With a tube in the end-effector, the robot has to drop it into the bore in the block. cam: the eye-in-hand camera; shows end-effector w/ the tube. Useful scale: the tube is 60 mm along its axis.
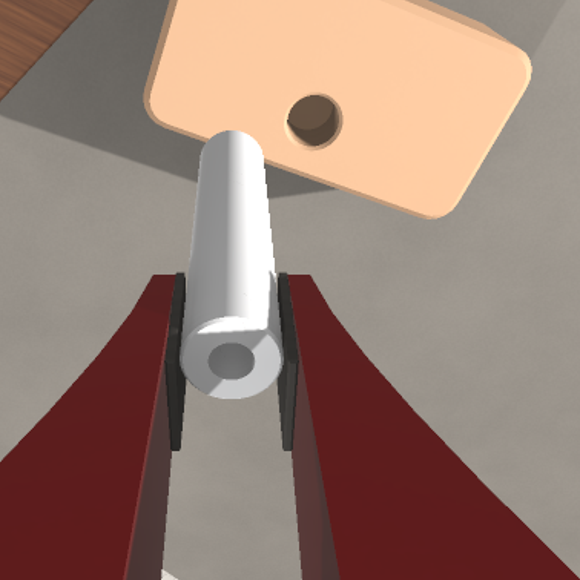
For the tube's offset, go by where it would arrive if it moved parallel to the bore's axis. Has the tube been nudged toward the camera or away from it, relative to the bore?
Toward it
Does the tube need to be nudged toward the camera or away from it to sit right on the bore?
Away from it
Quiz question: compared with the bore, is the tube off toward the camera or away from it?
Toward it
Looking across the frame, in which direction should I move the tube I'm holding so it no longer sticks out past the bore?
To the right.
